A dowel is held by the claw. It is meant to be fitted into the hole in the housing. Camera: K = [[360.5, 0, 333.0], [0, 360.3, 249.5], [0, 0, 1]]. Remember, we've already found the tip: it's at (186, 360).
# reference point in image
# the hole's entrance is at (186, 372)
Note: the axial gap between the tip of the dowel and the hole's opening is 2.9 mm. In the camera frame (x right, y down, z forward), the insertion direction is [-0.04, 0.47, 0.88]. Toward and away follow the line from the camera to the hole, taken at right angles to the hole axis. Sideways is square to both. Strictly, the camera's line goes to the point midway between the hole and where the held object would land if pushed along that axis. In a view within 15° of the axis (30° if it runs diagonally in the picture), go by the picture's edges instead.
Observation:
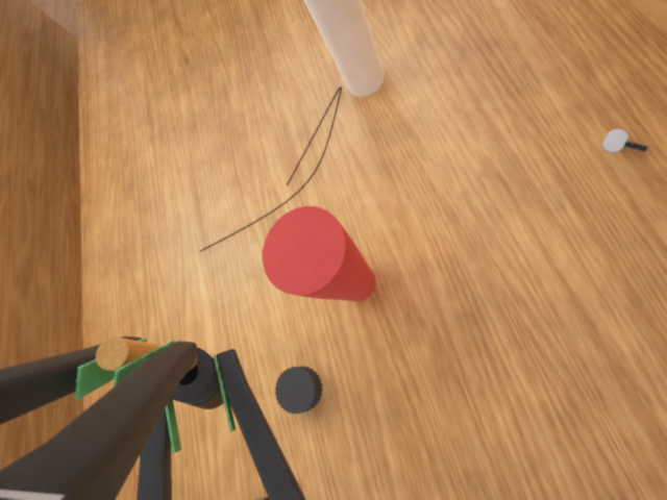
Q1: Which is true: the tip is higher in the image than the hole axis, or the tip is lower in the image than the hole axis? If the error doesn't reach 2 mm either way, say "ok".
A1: higher
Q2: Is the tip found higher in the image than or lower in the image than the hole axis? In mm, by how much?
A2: 5 mm higher
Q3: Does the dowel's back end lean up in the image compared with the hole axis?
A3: no
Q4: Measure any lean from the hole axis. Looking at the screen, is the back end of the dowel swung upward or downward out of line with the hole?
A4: downward
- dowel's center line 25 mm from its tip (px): (164, 358)
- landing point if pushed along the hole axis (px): (188, 361)
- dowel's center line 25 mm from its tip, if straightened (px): (166, 347)
